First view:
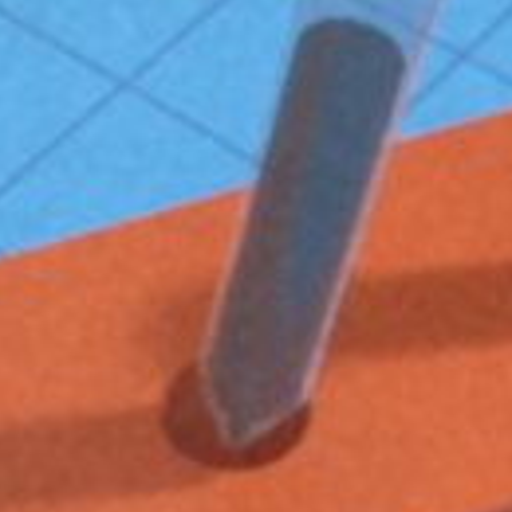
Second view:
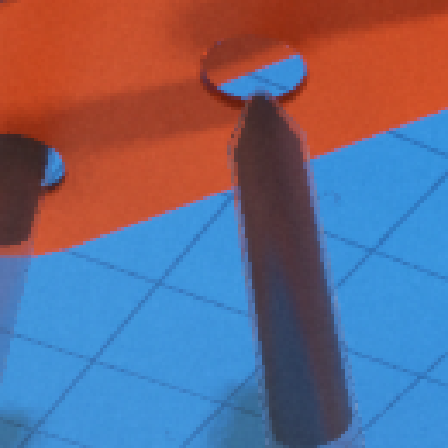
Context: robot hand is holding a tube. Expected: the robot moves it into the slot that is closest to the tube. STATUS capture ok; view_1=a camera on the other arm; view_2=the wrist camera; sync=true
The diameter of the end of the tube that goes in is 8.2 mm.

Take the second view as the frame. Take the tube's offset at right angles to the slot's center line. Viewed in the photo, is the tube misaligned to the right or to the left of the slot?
Right
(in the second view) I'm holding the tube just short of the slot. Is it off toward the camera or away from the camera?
It's off away from the camera.
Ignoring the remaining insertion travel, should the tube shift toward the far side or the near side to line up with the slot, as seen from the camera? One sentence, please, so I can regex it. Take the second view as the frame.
It should shift toward the near side.
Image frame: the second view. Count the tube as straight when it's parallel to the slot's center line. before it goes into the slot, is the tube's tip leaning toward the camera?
no
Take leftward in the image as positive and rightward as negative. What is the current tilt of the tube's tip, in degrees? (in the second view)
10°
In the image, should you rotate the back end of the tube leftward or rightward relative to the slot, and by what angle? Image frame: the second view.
Leftward, 10°
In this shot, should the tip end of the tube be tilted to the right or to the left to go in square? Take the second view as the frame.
It should be tilted to the right.
